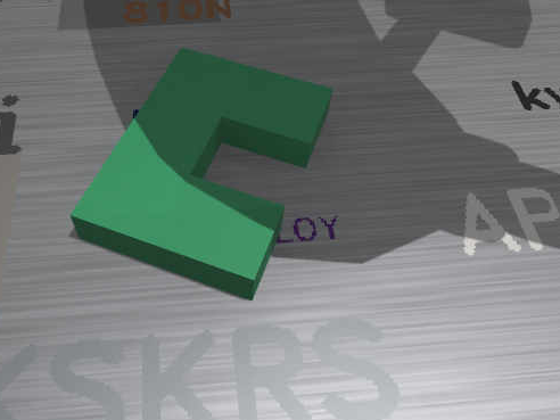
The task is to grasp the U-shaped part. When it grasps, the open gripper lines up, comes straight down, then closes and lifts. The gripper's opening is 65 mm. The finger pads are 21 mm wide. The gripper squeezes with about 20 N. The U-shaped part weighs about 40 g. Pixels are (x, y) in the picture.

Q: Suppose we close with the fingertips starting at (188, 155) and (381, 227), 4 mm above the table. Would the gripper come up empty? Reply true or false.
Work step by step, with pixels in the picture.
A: Way in: a finger hits the U-shaped part at (170, 160).
Answer: true
